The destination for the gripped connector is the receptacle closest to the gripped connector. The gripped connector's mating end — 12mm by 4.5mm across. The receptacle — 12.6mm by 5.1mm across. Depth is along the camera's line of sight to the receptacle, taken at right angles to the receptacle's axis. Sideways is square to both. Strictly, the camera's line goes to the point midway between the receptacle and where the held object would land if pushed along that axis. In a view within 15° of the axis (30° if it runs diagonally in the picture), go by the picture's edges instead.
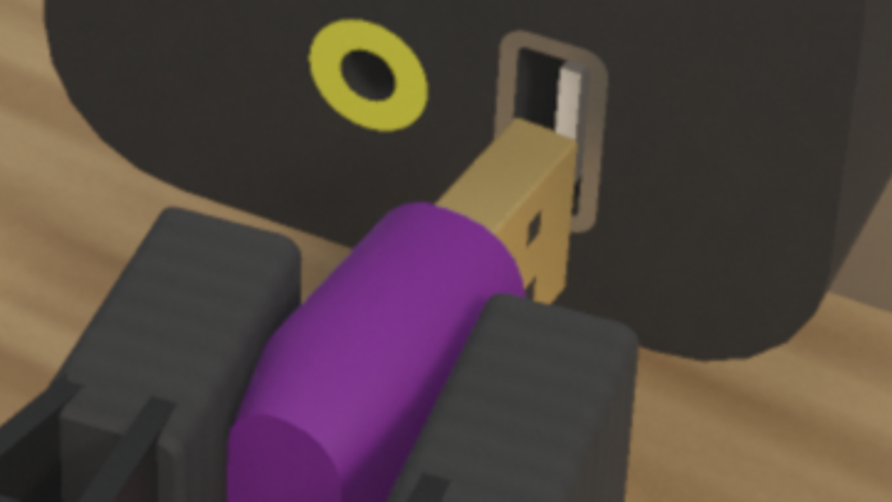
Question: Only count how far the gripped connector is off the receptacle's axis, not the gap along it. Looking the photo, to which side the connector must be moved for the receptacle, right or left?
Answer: Left

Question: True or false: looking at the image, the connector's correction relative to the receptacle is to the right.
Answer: False

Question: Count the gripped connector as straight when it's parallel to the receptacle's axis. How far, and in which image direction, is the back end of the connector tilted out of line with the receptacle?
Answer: 5° to the left

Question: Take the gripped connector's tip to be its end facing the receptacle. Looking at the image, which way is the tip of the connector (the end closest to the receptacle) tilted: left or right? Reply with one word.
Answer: right

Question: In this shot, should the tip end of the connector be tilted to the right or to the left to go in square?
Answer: It should be tilted to the left.
